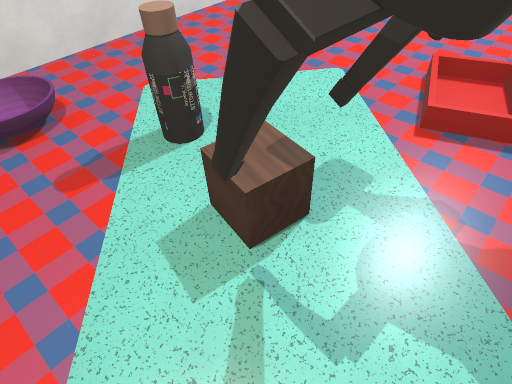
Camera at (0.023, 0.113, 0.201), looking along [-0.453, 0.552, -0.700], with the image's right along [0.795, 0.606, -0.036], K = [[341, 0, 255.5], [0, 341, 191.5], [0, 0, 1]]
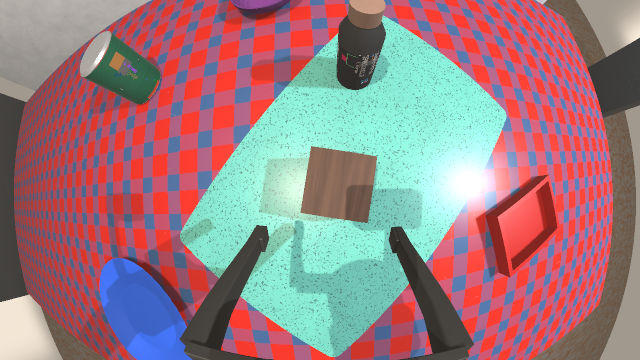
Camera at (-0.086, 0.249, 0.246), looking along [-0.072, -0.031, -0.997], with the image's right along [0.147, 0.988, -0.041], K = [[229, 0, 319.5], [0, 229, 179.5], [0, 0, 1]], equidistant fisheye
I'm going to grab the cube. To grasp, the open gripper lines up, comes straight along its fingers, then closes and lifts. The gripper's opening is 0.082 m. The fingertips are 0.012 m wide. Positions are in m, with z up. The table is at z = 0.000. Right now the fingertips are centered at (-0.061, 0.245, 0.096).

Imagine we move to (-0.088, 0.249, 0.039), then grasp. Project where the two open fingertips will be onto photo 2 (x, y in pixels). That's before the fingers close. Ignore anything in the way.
(284, 193) and (374, 193)

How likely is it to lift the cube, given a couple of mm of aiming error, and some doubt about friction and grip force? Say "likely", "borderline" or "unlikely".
likely
